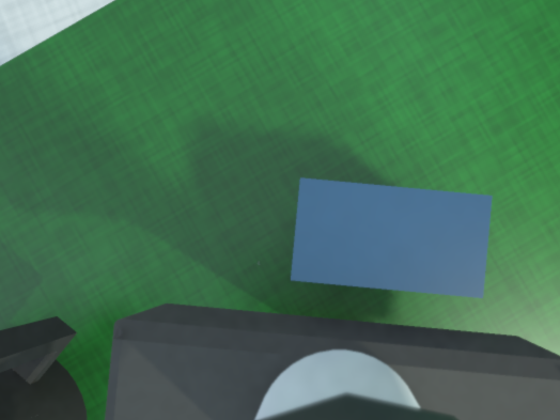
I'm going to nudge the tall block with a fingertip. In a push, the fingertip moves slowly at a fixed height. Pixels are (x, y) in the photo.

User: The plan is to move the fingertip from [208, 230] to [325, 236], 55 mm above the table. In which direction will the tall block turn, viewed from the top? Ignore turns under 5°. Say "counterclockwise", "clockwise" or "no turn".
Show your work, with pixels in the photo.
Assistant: In the photo, it goes mostly right.
The center of mass is at [377, 240]. Projected to the push's height, it's at [382, 239].
The push's line passes through the center of mass.
Pushing right, through the center of mass, slides it with almost no turn.
Answer: no turn
